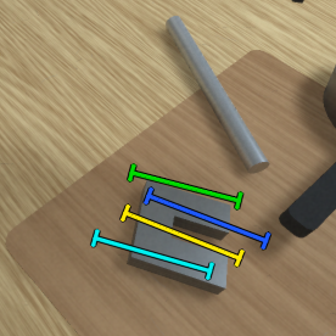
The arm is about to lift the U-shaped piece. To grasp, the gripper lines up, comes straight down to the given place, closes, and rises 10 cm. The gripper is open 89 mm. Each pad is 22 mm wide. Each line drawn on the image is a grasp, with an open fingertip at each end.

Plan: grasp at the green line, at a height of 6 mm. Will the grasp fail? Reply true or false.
true
